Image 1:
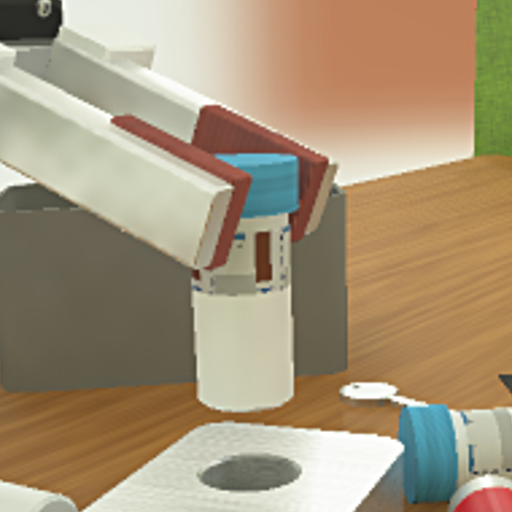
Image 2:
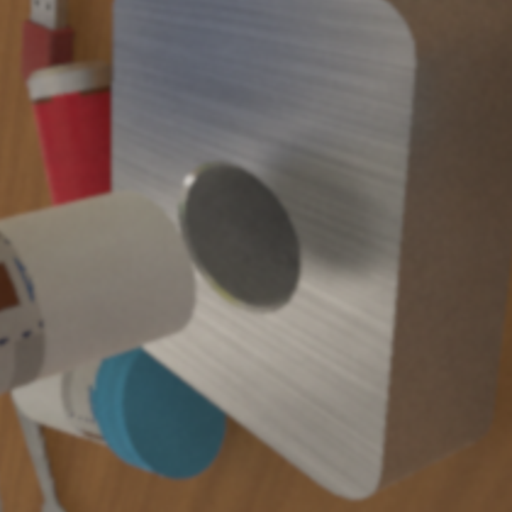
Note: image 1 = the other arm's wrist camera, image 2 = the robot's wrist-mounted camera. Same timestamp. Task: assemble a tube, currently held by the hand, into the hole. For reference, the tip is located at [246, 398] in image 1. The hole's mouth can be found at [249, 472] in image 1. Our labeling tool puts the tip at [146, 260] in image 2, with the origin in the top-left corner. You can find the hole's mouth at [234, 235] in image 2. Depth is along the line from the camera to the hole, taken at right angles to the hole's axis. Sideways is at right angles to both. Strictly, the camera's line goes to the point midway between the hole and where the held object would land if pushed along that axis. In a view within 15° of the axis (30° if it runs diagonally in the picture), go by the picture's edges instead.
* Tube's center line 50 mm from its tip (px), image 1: [237, 202]
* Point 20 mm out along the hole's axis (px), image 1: [246, 399]
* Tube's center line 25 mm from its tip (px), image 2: [24, 295]
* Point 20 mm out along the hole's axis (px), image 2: [148, 260]
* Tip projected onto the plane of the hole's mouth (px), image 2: [233, 234]
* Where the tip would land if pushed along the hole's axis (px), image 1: [249, 472]

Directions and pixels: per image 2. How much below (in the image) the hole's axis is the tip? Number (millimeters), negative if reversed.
-0.2

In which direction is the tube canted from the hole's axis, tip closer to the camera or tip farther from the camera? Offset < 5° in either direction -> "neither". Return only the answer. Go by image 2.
neither

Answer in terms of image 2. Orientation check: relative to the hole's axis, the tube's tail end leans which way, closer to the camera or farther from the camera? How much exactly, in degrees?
0°
